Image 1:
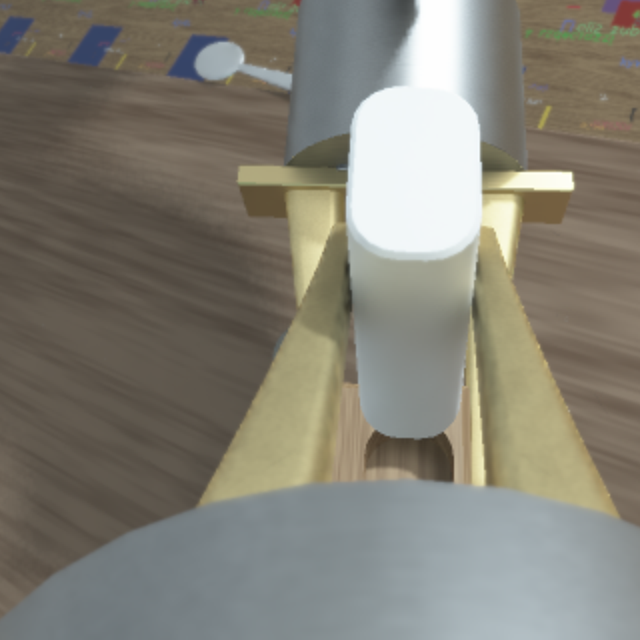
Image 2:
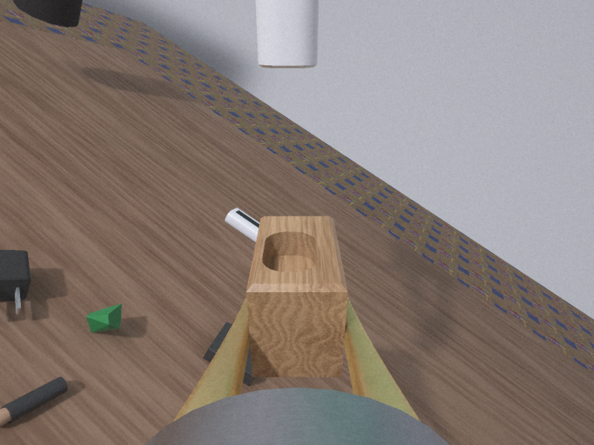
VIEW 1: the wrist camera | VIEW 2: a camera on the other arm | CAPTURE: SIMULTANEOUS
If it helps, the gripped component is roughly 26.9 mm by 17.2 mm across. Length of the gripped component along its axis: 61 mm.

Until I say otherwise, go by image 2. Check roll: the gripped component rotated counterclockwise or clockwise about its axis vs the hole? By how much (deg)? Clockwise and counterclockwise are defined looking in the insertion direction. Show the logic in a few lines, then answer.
Across its leading end, its midline runs from (262, 65) to (314, 65)
Matched to the hole, that would run from (262, 65) to (314, 65)
So it's rolled about 0°
Final answer: 0 degrees
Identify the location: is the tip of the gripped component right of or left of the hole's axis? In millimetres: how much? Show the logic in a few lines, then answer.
Leading end at (288, 65), hole at (290, 249)
Gap along the axis ≈ 65.6 mm
Pushed straight in, it lands at (290, 249)
Its miss has a component of 0.0 px right
Scale that way ≈ 2.62 px/mm
Offset = 0.0 / 2.62 = 0.0 mm
Final answer: 0.0 mm
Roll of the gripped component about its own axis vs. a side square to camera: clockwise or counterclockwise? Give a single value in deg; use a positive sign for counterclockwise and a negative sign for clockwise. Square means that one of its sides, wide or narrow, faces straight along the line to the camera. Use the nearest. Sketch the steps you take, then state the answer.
Across its leading end, its midline runs from (262, 65) to (314, 65)
Square to the camera, that would run from (262, 65) to (314, 64)
So it's rolled about 1° clockwise
Final answer: -1
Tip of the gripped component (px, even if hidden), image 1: (410, 361)
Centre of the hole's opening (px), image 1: (408, 486)
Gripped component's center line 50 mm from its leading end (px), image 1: (413, 207)
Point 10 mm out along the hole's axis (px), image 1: (408, 471)
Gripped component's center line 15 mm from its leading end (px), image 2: (287, 9)
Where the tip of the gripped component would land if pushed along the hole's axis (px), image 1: (408, 486)
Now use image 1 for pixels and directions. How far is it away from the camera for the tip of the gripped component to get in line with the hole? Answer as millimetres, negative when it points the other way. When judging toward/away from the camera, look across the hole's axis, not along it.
0.0
